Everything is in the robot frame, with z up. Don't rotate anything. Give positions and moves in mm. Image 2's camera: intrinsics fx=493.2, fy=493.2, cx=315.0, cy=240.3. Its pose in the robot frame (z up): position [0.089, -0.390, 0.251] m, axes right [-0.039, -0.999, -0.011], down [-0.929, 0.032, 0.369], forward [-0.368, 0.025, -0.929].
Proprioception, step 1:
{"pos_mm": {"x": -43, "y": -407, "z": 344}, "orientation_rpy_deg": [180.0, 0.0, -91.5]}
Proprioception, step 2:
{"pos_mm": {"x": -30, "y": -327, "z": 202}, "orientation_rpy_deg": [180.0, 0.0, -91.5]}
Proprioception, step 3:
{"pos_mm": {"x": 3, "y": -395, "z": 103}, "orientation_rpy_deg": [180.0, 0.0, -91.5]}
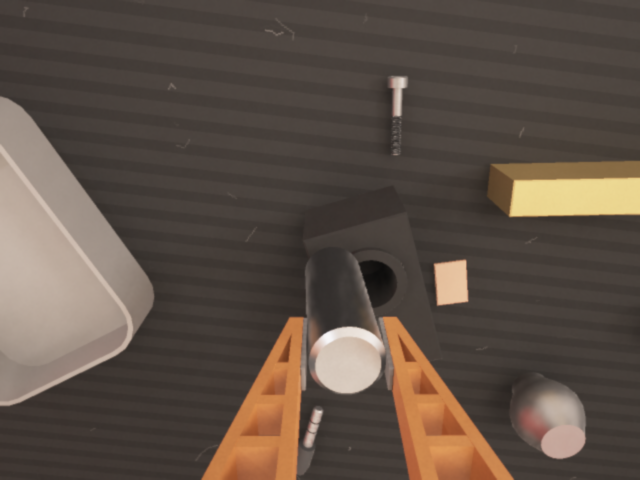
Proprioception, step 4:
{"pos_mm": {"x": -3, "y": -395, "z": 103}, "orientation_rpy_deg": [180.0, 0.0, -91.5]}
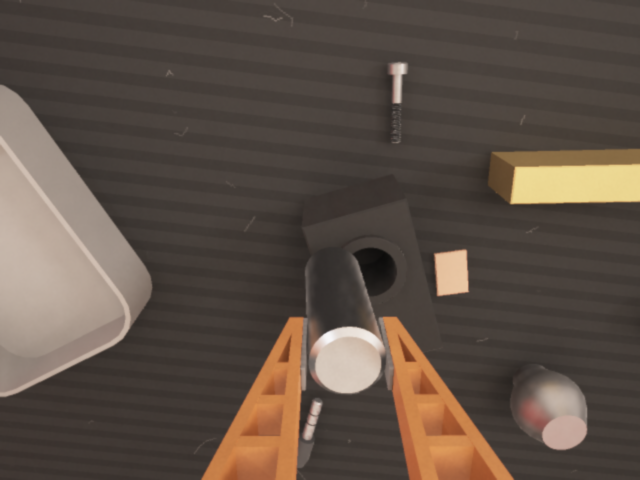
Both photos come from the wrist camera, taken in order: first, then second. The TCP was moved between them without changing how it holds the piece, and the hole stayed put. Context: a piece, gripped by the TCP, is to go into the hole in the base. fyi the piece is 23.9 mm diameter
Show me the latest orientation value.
[180.0, 0.0, -91.5]
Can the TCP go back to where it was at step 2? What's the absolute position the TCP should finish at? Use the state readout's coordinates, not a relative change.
{"x": -30, "y": -327, "z": 202}
